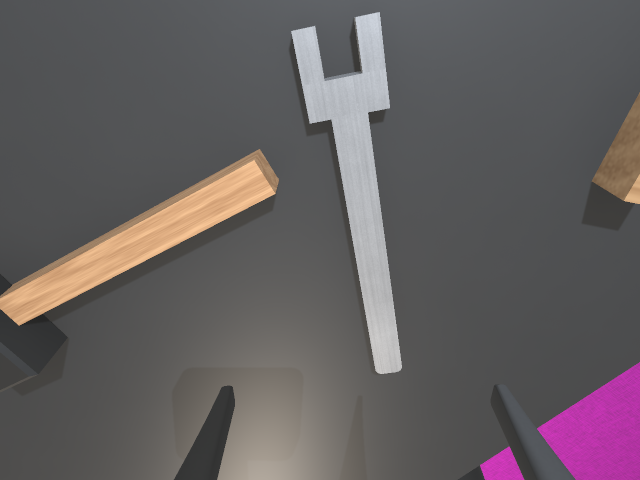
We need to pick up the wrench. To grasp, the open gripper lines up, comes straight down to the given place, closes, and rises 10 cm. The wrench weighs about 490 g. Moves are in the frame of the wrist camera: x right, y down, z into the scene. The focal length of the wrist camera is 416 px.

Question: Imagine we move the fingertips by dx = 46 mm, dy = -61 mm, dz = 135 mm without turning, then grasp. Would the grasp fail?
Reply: Yes
